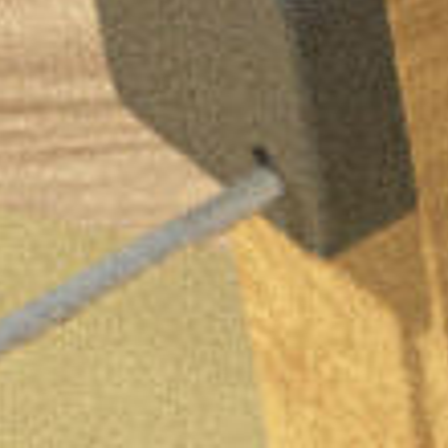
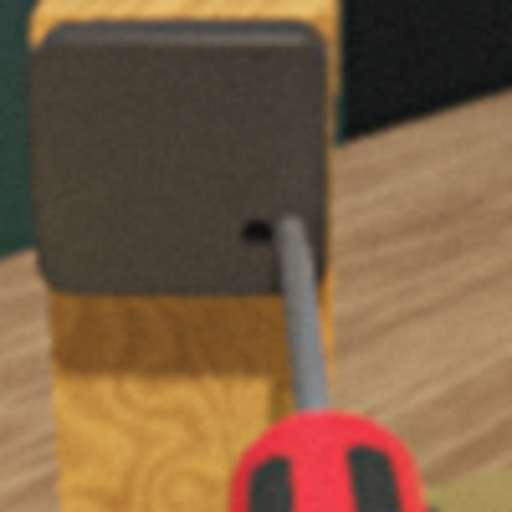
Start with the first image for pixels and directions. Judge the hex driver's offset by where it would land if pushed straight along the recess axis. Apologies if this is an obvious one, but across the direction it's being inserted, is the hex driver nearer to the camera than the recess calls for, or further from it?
nearer
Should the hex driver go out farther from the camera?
Yes
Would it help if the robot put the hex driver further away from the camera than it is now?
Yes
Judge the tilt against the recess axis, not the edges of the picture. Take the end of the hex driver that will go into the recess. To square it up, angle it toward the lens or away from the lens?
Toward the lens
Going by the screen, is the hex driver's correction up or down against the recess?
The correction is up on the screen.
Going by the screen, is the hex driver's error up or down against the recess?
The error is down on the screen.
